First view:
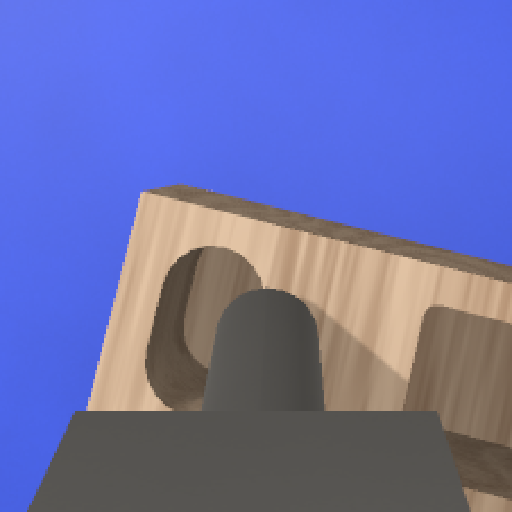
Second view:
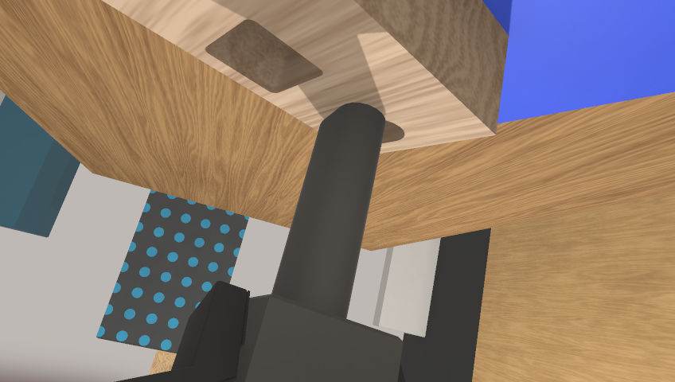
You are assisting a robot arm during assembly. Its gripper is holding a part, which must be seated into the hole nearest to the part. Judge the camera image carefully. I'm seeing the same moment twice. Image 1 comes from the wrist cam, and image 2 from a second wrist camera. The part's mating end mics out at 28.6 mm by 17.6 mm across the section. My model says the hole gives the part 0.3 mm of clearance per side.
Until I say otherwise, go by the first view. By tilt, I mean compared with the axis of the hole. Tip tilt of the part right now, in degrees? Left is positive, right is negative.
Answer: +5°
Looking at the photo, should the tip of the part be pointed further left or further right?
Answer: It should be pointed further right.
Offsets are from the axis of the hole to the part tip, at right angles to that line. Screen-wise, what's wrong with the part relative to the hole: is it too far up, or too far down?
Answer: It's too far down on the screen.
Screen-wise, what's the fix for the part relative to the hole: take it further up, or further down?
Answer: Take it further up on the screen.
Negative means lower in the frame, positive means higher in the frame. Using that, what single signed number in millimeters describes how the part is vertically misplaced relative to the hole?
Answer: -6 mm
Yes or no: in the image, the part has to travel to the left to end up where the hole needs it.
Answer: Yes
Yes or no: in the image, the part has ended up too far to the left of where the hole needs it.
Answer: No
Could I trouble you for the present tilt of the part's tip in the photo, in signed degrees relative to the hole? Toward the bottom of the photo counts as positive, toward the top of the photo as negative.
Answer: -9°
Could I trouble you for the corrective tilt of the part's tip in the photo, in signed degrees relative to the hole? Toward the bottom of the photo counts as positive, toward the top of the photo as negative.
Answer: +9°
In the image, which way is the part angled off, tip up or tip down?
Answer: Tip up
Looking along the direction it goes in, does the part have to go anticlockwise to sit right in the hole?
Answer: No
